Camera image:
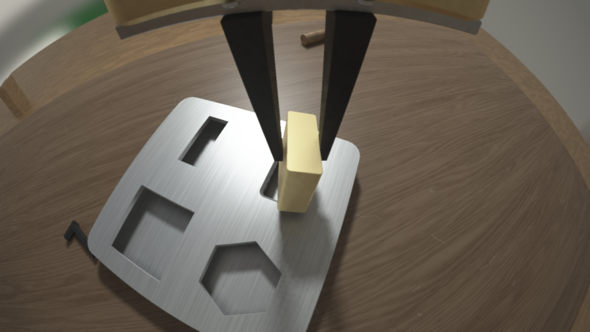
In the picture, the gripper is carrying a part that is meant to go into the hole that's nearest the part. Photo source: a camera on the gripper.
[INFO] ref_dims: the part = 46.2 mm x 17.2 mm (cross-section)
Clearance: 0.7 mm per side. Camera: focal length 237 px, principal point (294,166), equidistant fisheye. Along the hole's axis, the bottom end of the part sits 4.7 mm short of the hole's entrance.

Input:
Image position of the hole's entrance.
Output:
(288,168)
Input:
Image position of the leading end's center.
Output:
(291,180)
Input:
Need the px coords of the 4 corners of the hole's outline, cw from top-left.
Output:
(288,138), (312,146), (288,203), (261,193)
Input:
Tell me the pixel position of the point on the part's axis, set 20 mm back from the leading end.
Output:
(297,158)
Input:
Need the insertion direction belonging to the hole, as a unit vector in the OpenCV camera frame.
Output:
[-0.04, 0.53, 0.85]
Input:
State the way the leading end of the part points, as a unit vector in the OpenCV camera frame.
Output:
[-0.18, 0.65, 0.74]
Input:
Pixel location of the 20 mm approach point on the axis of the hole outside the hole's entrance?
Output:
(288,150)
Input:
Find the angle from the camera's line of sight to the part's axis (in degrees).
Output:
39
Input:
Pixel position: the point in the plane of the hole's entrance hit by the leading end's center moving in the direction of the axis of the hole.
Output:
(291,183)
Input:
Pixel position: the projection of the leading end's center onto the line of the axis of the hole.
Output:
(288,164)
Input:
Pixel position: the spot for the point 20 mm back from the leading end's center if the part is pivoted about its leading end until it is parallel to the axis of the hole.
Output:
(292,163)
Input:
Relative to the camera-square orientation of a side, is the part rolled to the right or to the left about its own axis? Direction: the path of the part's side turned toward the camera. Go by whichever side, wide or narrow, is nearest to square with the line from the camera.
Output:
right
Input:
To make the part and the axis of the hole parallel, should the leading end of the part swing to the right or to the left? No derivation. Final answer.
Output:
right
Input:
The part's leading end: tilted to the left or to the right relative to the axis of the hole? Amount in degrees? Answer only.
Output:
8 degrees left
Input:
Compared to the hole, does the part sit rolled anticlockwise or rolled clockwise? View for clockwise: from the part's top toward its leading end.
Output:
anticlockwise
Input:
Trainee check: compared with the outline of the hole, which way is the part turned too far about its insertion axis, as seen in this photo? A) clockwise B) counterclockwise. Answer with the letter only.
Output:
B
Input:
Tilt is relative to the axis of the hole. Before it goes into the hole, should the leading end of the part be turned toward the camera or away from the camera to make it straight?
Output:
away
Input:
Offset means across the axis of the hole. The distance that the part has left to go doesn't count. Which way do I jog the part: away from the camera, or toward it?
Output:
away
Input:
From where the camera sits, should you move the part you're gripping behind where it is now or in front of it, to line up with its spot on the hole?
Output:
Behind
